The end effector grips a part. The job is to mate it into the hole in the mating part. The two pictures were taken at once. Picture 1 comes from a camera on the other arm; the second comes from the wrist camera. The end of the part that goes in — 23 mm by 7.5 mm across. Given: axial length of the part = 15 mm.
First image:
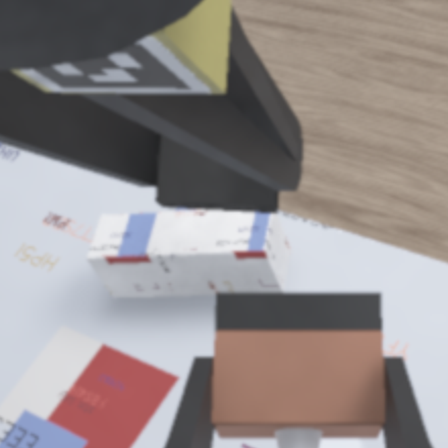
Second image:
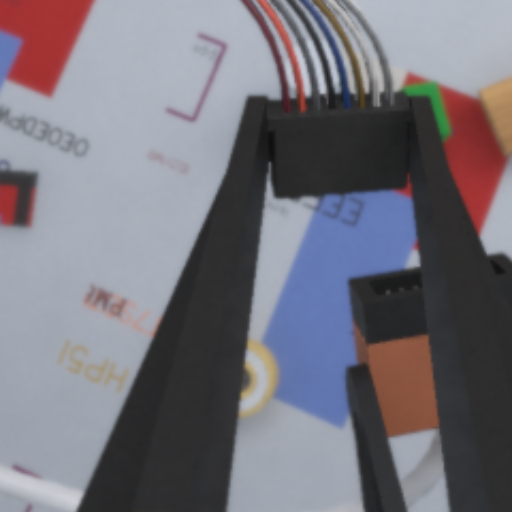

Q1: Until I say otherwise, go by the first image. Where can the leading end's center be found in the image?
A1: [217, 208]
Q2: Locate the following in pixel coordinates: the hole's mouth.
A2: [298, 304]
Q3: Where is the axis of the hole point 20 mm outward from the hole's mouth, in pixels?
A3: [298, 204]
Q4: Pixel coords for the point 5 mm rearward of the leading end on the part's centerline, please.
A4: [219, 182]
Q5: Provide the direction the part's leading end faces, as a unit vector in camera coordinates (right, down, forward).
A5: [-0.06, 1.00, -0.06]
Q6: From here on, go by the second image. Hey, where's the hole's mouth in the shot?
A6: [436, 277]
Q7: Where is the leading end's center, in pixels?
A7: [338, 184]
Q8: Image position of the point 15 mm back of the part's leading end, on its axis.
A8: [338, 104]
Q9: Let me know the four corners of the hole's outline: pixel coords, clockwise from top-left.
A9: [367, 281], [492, 259], [507, 273], [376, 295]
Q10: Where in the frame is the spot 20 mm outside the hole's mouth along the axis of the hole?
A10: [425, 166]
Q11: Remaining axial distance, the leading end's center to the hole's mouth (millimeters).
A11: 19.2 mm
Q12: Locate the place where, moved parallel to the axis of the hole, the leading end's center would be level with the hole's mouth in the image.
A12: [350, 292]
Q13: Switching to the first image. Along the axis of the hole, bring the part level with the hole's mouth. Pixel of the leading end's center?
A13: [214, 303]
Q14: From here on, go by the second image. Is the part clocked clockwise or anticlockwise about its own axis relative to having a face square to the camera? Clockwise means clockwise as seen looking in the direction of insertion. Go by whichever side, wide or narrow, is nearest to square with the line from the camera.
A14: anticlockwise
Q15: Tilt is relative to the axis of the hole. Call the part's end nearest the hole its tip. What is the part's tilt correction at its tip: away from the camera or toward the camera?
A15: The tip needs 14° toward the camera.
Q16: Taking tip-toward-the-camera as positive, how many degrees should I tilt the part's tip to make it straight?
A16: 14 degrees
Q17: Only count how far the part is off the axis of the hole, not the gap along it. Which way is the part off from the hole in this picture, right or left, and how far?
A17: Left, 15.2 mm
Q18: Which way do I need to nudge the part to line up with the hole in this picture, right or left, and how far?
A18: Right, 15.2 mm
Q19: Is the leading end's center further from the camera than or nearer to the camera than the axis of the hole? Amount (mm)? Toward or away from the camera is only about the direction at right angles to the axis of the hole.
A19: nearer, 3.2 mm
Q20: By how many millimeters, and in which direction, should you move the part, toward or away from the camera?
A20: 3.2 mm away from the camera
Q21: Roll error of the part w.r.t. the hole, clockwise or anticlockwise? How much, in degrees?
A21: clockwise, 2°
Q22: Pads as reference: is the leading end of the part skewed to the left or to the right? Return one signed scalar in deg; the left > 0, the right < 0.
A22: 0
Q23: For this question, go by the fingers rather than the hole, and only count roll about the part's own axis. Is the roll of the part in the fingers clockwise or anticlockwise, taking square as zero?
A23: anticlockwise
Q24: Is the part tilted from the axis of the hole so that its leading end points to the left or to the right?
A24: left
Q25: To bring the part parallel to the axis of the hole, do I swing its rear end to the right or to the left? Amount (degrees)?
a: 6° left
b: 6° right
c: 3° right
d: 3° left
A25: a
